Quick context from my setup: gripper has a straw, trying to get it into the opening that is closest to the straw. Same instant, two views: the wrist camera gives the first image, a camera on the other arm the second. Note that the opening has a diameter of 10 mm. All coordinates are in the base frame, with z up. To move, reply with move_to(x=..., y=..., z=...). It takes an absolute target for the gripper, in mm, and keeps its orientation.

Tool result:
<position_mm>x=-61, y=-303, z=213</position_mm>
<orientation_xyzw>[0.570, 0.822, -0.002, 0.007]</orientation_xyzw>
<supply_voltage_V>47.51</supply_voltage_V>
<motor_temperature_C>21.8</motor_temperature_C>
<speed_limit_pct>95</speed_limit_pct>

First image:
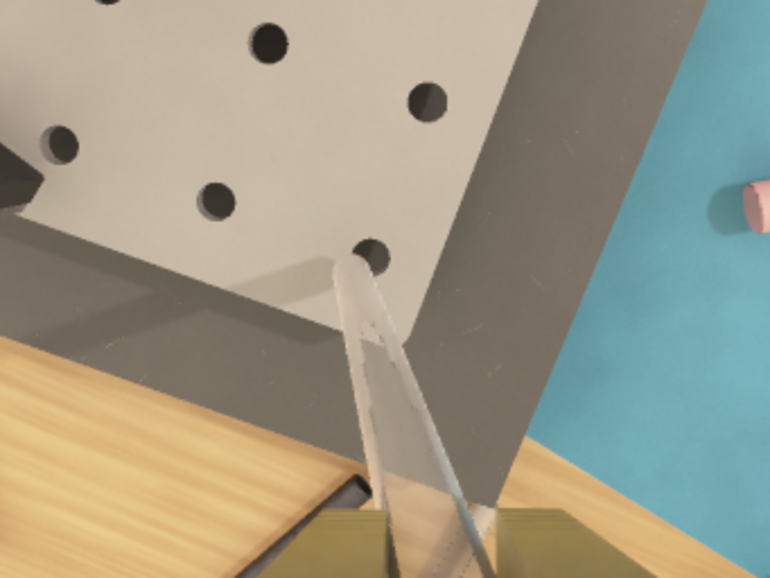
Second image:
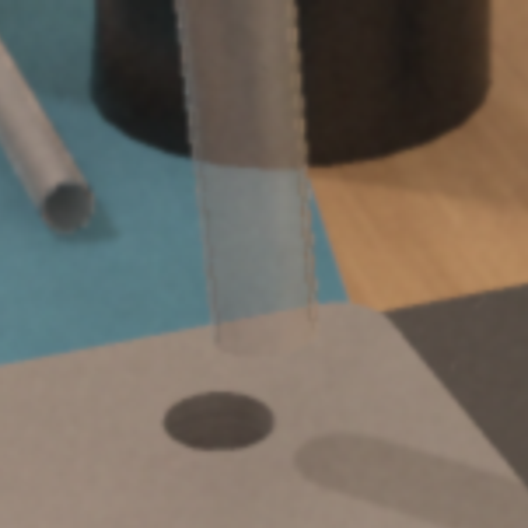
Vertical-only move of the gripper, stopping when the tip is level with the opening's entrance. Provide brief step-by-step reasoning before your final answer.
Now at x=-61, y=-303, z=213
Move by x=0, y=0, z=-10
x: -61 + 0 = -61
y: -303 + 0 = -303
z: 213 - 10 = 203
=> move_to(x=-61, y=-303, z=203)

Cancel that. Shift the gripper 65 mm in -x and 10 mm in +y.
move_to(x=-126, y=-293, z=213)

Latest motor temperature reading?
21.8 C
